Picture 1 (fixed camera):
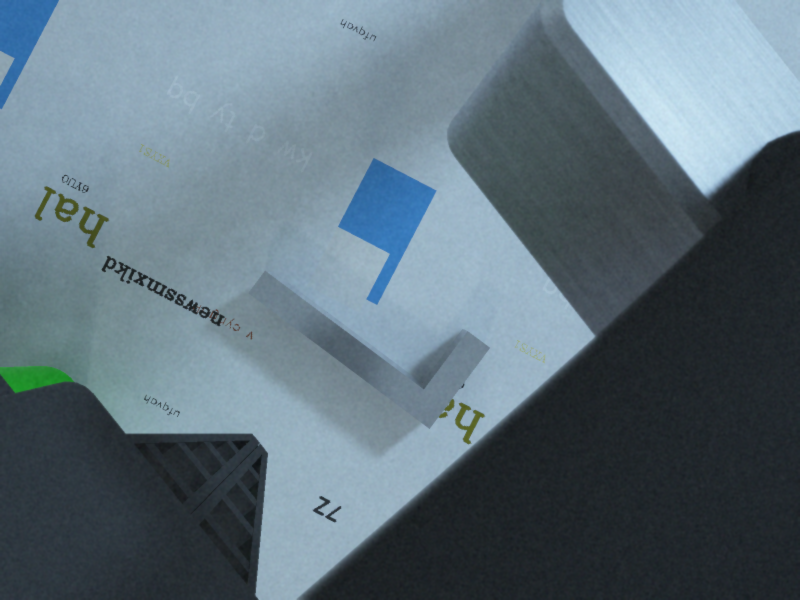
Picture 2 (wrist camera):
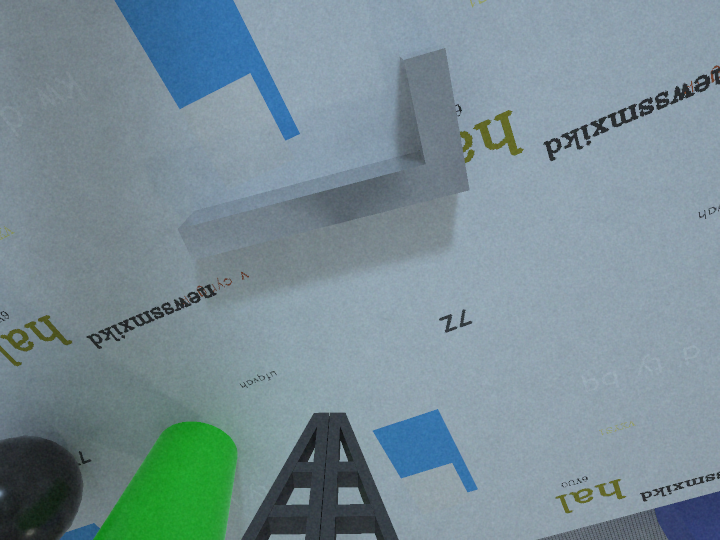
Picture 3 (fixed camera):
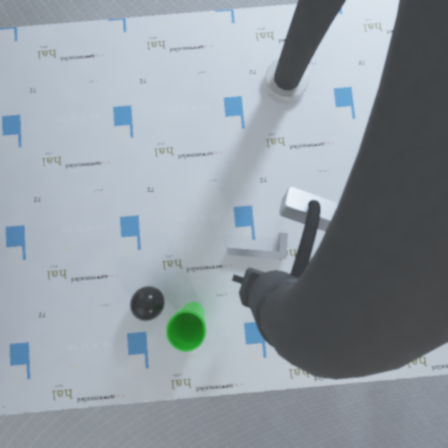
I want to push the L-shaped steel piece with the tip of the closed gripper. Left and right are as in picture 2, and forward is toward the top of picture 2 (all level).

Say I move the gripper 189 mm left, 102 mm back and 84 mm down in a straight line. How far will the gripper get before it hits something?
About 188 mm
